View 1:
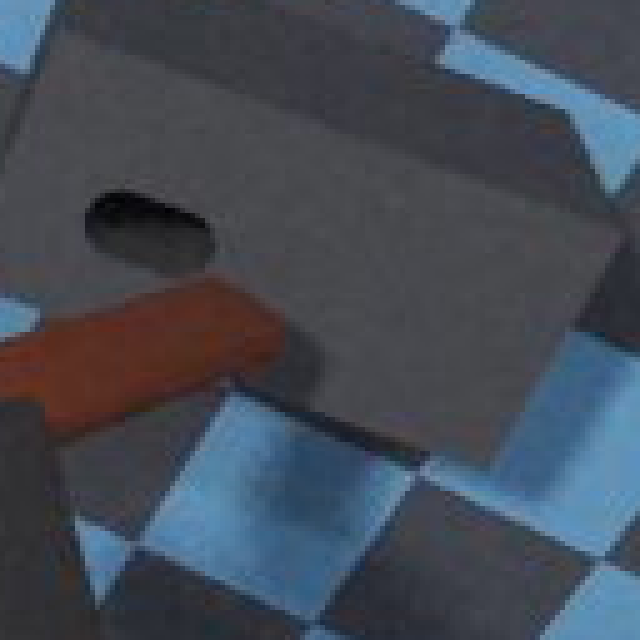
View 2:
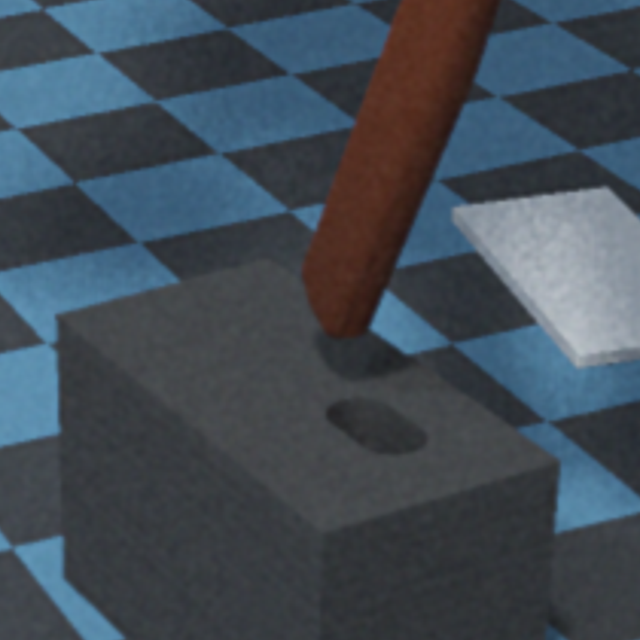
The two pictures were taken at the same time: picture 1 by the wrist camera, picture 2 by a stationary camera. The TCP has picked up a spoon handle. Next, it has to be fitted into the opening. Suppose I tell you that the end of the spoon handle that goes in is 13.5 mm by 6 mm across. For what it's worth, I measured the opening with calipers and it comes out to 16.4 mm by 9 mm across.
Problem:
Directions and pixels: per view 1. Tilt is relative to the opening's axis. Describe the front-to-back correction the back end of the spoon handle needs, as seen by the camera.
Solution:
Leaning away from the camera

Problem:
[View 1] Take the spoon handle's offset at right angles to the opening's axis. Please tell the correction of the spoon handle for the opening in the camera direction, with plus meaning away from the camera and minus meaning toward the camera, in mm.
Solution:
-5.8 mm

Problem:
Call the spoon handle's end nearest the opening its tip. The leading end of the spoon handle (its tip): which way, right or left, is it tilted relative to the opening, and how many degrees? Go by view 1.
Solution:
Right, 25°

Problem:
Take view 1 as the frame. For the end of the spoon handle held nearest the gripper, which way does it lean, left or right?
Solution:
left

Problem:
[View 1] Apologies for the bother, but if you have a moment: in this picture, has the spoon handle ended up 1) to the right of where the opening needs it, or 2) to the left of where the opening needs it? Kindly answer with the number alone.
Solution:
1

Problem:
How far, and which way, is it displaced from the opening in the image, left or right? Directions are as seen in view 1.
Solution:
12.0 mm right
